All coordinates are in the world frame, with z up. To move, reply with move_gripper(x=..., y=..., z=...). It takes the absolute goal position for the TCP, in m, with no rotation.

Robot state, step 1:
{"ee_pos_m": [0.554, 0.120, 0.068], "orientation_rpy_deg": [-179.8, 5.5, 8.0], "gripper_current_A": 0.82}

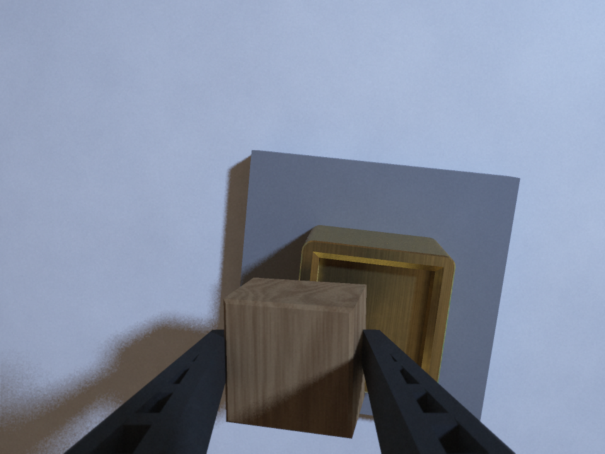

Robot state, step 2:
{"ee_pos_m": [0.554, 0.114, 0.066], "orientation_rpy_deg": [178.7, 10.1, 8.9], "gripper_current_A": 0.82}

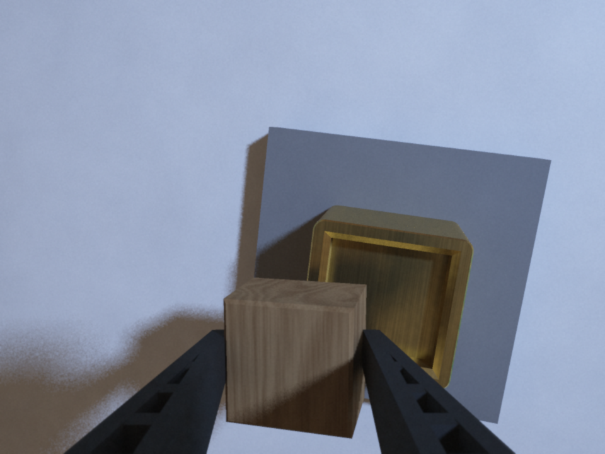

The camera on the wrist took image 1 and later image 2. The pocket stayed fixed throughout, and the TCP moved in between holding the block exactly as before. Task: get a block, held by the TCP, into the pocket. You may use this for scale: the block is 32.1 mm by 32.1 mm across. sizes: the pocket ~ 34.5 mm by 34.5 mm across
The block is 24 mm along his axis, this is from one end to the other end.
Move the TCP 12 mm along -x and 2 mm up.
move_gripper(x=0.542, y=0.114, z=0.068)
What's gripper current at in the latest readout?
0.82 A
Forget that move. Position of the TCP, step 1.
[0.554, 0.120, 0.068]
